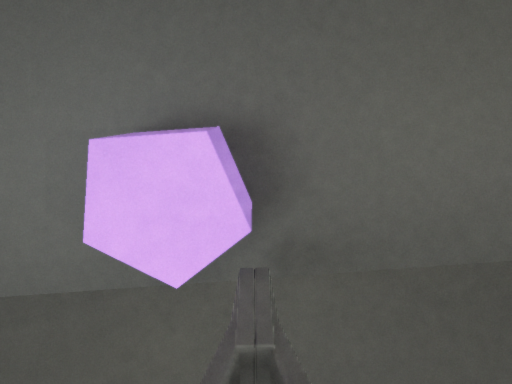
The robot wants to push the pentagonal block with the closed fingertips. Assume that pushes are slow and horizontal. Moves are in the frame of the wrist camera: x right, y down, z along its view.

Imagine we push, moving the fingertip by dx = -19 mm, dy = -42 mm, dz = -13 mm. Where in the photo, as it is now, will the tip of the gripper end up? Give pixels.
(210, 201)

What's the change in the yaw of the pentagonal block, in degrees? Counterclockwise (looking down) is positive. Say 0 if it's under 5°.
29

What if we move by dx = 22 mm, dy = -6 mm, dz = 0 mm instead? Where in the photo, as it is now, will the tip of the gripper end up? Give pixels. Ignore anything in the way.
(299, 272)

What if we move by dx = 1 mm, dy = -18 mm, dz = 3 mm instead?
(256, 247)

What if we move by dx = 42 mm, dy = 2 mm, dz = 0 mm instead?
(339, 289)
